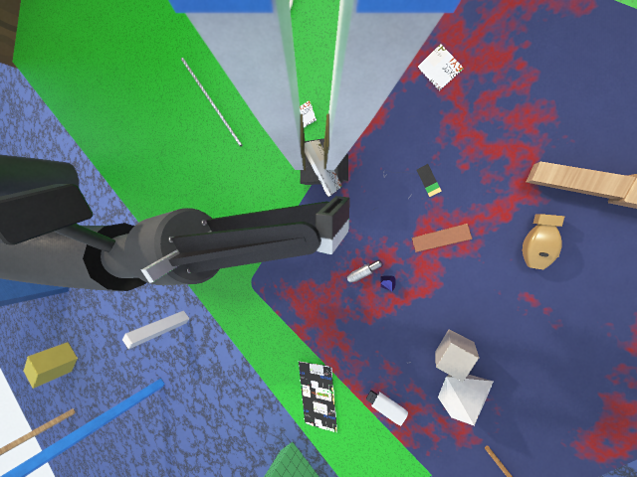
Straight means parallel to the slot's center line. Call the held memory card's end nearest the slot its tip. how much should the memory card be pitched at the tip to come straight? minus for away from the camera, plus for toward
-13°
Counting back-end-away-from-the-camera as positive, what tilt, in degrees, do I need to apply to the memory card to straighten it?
-13 degrees
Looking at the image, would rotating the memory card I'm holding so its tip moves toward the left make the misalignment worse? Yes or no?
No
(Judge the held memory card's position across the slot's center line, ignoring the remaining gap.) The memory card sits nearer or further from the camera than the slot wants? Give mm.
Further, 13.4 mm.
